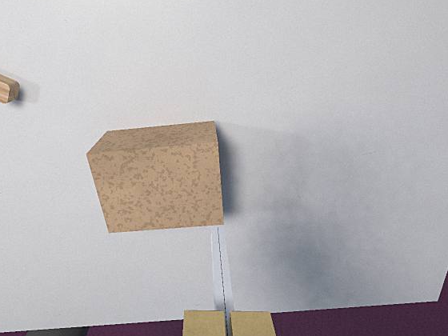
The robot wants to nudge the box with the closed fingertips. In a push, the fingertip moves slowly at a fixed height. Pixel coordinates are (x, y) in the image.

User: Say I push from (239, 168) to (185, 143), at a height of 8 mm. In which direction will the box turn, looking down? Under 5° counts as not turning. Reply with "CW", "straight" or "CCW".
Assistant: CCW

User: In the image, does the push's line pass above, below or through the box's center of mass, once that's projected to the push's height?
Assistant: Above it

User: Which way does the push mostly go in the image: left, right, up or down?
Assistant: left
